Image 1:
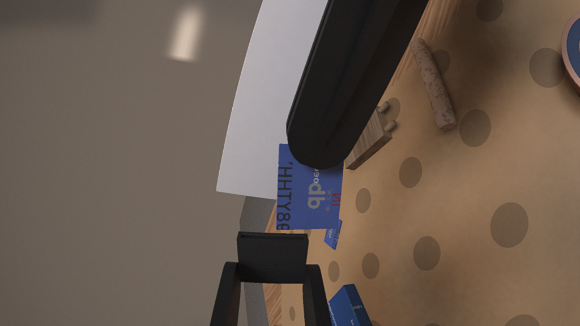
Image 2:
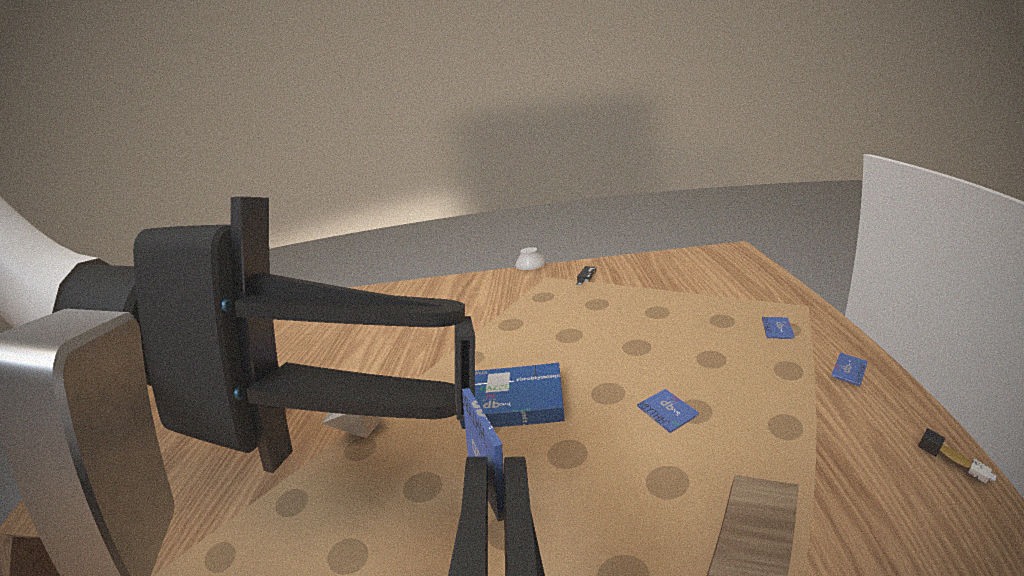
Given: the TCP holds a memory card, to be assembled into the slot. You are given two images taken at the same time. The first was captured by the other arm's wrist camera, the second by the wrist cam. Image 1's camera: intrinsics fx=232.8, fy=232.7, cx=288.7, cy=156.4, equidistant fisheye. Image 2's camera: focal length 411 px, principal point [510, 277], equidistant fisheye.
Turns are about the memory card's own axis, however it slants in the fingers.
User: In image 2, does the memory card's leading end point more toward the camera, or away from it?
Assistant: Away
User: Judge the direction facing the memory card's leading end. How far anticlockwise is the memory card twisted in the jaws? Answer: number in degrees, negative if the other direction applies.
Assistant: -3
